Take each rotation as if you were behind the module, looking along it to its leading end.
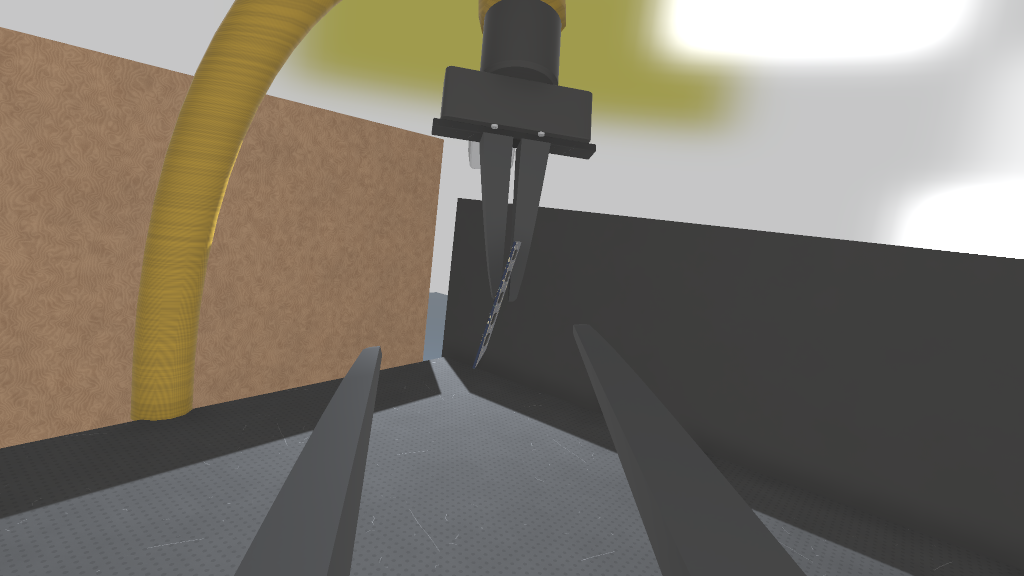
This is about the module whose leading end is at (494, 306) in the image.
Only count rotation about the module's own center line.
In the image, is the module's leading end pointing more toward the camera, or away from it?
toward

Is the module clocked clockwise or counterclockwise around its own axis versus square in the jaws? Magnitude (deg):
11.3 deg counterclockwise
